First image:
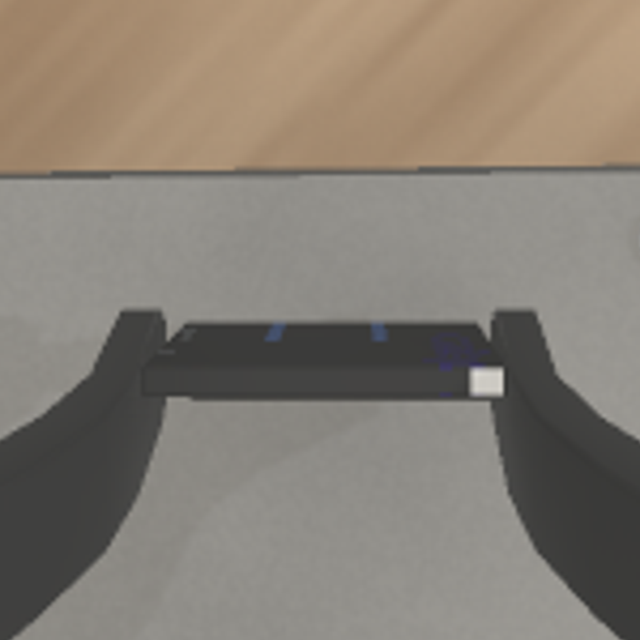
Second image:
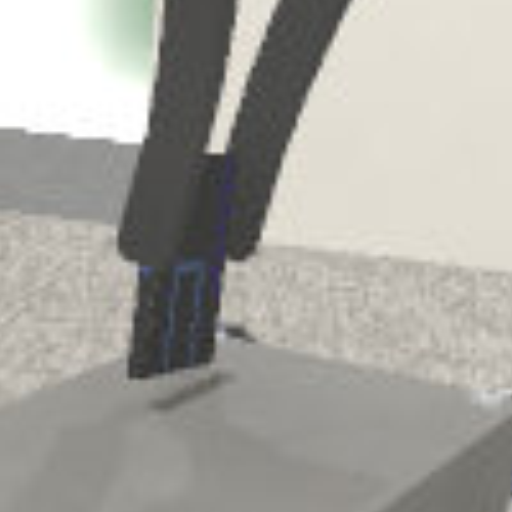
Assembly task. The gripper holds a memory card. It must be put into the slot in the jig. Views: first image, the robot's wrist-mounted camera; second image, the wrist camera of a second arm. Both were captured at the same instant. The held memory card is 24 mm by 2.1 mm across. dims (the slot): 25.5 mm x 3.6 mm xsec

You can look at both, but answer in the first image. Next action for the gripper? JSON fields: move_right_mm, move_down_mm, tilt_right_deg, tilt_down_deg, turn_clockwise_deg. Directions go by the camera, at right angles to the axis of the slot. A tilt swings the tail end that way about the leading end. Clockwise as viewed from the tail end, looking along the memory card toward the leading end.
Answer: {"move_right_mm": 0.3, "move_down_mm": 4.0, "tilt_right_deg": -6, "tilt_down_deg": 1, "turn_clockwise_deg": -1}
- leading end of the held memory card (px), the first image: (332, 335)
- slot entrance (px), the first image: (338, 380)
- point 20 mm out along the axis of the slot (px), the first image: (309, 416)
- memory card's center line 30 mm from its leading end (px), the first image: (325, 378)
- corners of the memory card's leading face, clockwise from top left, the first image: (186, 322), (477, 322), (477, 348), (186, 348)
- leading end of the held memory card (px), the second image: (171, 371)
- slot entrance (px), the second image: (194, 390)
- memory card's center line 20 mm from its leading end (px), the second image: (187, 236)
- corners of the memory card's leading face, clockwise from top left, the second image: (126, 378), (200, 362), (212, 364), (139, 380)
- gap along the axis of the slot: 2.3 mm
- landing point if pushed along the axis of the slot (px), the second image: (169, 385)
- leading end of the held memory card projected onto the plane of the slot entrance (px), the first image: (335, 332)
